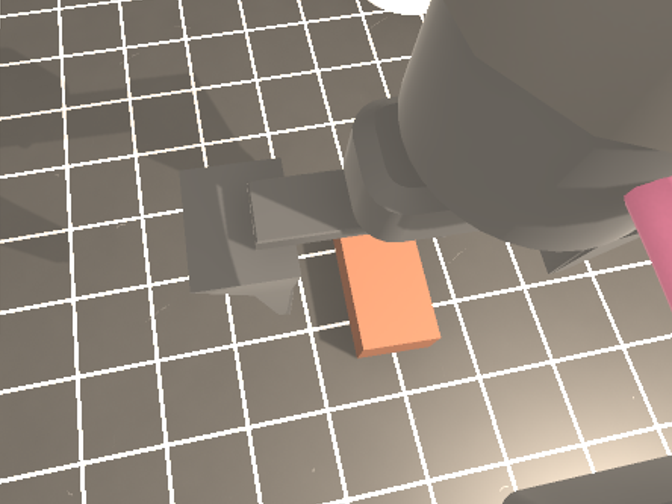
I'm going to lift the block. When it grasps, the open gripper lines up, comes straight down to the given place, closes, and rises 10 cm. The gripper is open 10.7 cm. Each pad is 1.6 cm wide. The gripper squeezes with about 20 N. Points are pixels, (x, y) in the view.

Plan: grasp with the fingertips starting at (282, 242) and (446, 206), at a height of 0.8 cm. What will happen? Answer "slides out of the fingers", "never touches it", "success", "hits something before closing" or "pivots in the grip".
success
